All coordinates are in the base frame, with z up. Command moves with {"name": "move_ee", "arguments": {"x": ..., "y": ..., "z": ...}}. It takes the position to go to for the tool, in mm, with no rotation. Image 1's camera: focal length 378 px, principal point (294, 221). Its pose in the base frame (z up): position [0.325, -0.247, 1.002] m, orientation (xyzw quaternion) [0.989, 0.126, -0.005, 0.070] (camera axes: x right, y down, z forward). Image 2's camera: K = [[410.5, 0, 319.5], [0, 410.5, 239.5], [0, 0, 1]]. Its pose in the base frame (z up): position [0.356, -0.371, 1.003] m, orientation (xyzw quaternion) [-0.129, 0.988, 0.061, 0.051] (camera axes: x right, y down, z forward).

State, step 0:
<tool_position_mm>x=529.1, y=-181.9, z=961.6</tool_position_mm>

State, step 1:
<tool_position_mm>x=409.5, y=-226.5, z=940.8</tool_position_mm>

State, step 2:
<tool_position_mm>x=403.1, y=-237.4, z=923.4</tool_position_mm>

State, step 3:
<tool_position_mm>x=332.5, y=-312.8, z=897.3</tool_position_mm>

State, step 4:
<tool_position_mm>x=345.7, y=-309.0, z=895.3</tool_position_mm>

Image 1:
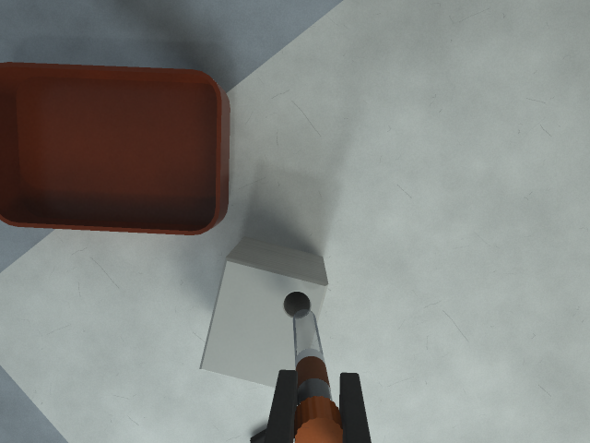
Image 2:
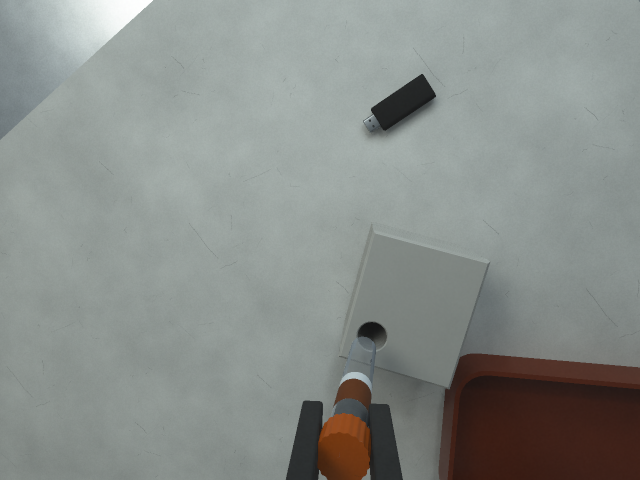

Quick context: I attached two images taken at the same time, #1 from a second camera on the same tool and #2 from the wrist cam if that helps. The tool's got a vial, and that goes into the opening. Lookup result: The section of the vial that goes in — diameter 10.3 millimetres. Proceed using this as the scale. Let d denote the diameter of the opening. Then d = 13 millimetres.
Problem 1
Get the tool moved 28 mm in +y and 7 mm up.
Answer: {"name": "move_ee", "arguments": {"x": 345.7, "y": -281.0, "z": 902.3}}
